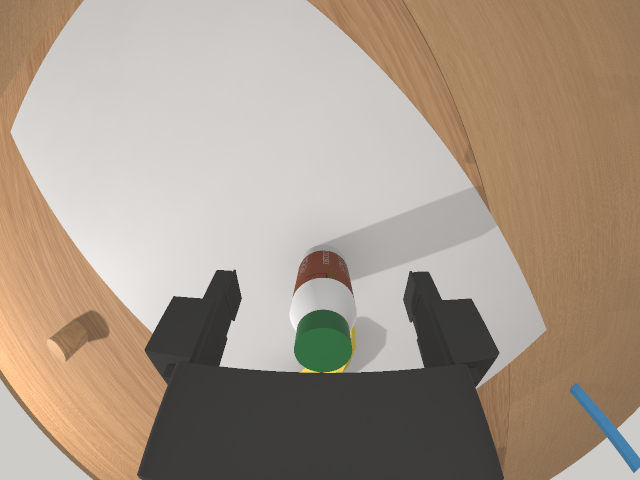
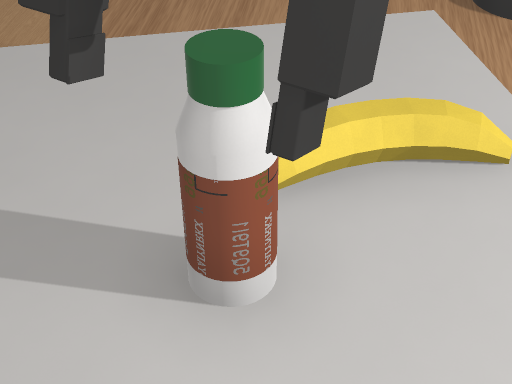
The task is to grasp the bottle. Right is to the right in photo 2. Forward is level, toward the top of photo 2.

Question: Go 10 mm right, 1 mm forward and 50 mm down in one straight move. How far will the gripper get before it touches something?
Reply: About 41 mm
